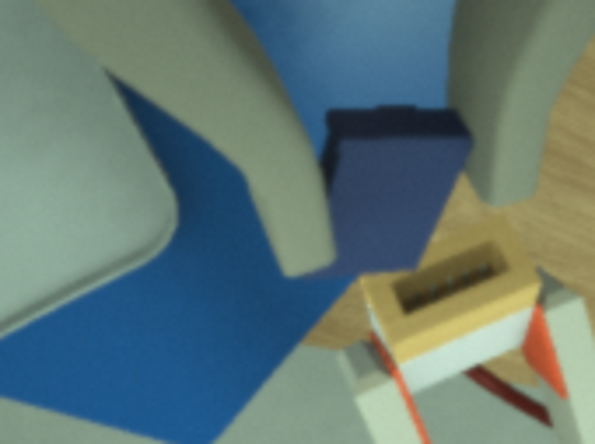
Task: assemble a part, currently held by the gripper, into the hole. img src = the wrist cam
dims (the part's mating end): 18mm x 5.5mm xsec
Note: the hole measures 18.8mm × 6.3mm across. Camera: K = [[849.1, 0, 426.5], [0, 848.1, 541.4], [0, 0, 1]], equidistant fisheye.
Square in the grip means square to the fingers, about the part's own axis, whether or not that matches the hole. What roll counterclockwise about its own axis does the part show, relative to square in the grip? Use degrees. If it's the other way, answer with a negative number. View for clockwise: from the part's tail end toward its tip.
-3.5
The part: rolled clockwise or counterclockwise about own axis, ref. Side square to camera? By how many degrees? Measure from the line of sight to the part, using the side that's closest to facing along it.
counterclockwise, 31.6 degrees
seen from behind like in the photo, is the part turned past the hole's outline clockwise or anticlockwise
clockwise
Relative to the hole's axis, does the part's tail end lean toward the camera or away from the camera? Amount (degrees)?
away, 17.7 degrees
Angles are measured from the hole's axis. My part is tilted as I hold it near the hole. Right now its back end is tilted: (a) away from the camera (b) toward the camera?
a
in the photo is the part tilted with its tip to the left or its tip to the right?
left
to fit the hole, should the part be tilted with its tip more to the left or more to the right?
right
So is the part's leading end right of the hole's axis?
no
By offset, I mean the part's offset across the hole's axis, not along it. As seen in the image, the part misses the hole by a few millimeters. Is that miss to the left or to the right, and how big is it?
To the left, 14.2 mm
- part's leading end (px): (355, 262)
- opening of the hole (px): (450, 276)
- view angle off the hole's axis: 21.4 degrees
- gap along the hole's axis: 10.1 mm
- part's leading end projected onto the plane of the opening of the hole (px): (362, 286)
